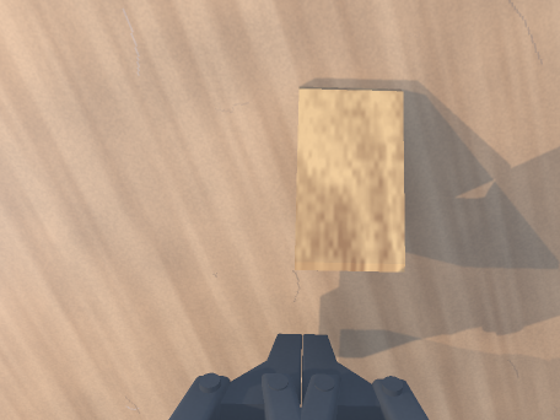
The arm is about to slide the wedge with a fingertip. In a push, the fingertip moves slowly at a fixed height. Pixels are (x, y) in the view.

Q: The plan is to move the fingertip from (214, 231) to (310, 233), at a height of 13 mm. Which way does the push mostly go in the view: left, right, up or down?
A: right

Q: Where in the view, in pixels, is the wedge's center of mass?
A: (347, 189)

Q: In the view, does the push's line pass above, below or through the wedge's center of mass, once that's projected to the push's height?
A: Below it

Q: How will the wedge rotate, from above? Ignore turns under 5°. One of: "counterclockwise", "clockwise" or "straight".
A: counterclockwise
